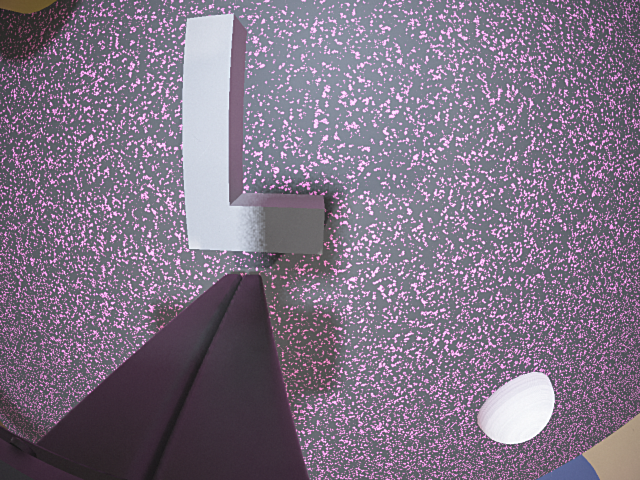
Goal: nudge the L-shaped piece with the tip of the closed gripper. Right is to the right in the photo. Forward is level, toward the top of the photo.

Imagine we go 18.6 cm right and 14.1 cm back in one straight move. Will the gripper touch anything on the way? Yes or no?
Yes
